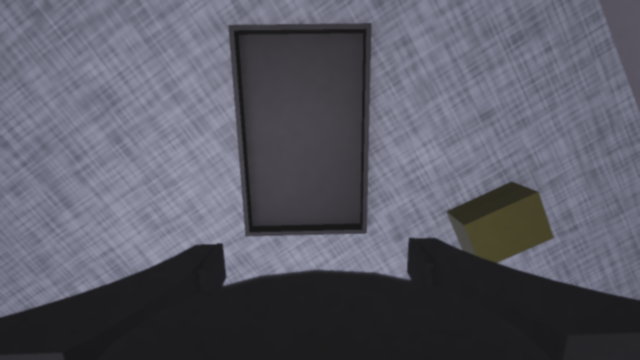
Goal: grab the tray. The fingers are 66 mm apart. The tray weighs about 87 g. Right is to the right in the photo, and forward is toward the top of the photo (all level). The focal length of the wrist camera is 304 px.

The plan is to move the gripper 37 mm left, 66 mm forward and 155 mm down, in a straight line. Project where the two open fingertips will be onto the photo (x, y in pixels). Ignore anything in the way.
[226, 90] and [308, 89]

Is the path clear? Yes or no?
Yes
